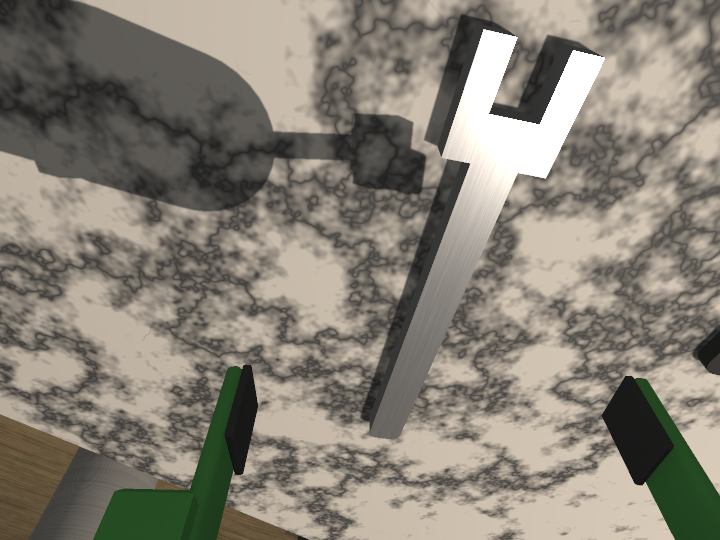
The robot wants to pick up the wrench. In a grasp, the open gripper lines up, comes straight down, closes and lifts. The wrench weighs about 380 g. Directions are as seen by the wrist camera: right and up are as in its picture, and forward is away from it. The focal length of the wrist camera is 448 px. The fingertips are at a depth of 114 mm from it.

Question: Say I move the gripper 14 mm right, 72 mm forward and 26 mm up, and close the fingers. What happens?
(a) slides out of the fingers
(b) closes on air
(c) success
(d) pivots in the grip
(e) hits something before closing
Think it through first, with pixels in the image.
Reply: Open fingertips: (330, 276) and (549, 283)
Their height above the table: 16 mm
Way in: clear.
Between the pads: nothing. They close 6 mm short of it.
Answer: b

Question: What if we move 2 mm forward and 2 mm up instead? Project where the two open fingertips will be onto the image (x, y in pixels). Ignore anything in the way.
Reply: (257, 374) and (606, 384)

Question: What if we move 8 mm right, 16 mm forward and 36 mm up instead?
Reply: (295, 244) and (608, 255)

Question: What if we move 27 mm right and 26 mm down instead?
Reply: (363, 487) and (718, 496)

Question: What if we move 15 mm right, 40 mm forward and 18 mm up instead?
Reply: (326, 303) and (590, 311)

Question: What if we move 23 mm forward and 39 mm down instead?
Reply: (273, 493) and (569, 501)

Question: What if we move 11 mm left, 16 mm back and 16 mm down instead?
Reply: (190, 477) and (603, 487)

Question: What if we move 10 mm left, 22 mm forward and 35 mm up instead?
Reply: (240, 250) and (538, 260)

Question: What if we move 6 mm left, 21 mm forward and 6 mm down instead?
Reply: (251, 386) and (553, 395)
